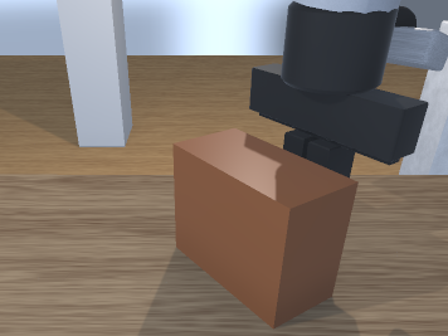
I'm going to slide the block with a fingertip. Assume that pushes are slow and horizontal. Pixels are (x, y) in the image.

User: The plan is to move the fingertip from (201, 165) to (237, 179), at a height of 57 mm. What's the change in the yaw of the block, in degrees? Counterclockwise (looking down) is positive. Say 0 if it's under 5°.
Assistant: -8

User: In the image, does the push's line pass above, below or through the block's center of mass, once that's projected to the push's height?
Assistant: Above it

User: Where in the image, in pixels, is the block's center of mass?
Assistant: (252, 219)

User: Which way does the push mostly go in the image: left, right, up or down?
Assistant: right
